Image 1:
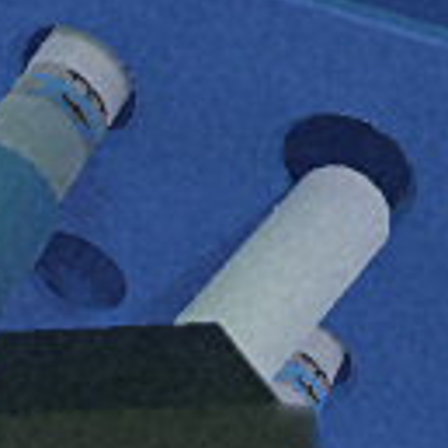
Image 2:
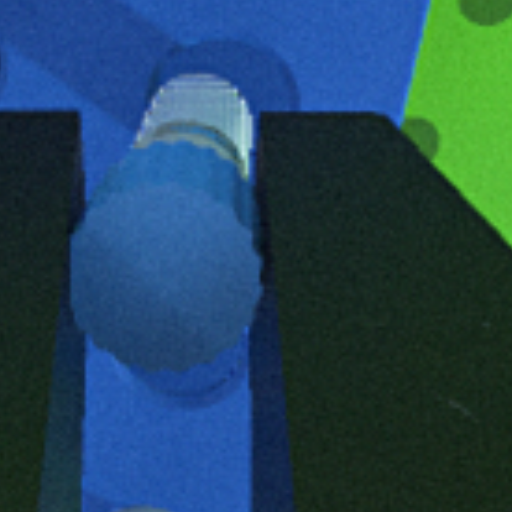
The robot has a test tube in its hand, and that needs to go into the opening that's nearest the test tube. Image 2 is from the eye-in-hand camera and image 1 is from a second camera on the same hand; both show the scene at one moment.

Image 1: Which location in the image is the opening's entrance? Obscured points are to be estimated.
(339, 177)
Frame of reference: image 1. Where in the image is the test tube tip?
(348, 205)
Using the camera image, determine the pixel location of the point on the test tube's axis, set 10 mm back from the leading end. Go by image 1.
(291, 271)
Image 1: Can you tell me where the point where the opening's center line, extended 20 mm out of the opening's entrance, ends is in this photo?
(263, 329)
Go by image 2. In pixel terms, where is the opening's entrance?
(221, 106)
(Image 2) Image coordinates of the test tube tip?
(198, 123)
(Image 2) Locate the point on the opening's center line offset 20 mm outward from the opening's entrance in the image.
(213, 199)
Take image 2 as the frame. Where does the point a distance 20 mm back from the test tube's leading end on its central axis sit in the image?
(187, 170)
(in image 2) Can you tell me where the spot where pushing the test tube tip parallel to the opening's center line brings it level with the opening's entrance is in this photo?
(199, 118)
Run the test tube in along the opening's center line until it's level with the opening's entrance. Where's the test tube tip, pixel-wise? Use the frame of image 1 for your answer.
(351, 197)
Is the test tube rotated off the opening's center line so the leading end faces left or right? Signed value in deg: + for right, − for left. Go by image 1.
12
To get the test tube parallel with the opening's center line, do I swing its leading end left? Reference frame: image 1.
Yes
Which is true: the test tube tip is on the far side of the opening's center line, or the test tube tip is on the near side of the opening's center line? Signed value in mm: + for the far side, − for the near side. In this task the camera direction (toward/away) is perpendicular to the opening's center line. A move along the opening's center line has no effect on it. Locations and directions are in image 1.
1.6
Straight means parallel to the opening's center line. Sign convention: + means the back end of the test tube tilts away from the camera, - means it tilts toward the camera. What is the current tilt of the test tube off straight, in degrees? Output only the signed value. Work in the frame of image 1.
+3
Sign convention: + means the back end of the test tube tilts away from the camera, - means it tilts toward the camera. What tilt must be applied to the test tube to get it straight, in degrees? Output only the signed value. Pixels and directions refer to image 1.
-3
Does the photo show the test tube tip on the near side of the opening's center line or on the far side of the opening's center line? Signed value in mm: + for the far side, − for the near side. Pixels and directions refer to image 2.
1.5
